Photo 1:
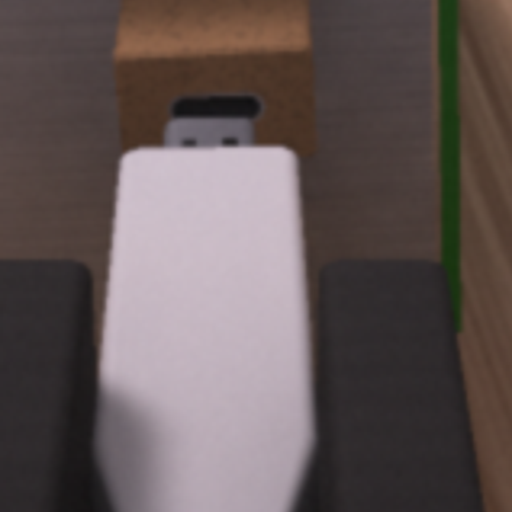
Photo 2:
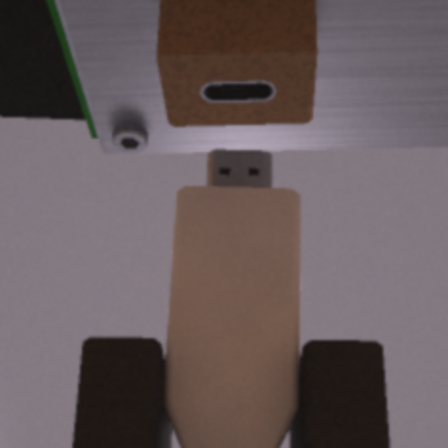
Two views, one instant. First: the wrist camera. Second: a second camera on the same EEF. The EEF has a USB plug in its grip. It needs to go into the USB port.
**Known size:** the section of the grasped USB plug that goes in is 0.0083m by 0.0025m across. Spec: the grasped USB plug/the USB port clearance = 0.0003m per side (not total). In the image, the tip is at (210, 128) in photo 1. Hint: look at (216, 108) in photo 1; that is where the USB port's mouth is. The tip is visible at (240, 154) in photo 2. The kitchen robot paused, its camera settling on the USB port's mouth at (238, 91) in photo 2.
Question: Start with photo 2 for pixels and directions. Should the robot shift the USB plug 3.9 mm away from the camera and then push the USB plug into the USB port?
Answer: Not yet. That move goes the wrong way. Tilt the USB plug's rear end 4.4 degrees toward the camera, pivoting on its tip. Roll it 3.0 degrees counterclockwise, as seen from its rear end. Shift the USB plug 3.9 mm toward the camera. Then push it straight in.
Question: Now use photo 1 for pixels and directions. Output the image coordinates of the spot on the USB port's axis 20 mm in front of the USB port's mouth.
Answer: (211, 291)
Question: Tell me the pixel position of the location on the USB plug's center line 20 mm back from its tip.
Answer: (208, 311)
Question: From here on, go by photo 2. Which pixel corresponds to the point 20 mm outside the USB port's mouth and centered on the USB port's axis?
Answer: (235, 227)
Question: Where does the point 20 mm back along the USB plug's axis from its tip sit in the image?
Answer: (234, 298)
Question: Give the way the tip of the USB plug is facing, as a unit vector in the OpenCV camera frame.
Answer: [0.04, -0.95, 0.30]
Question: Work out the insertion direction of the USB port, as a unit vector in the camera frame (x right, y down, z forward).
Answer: [0.03, -0.93, 0.37]
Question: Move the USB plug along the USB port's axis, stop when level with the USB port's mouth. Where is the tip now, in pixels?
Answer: (240, 112)
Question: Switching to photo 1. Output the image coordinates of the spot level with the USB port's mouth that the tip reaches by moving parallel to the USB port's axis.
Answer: (211, 75)
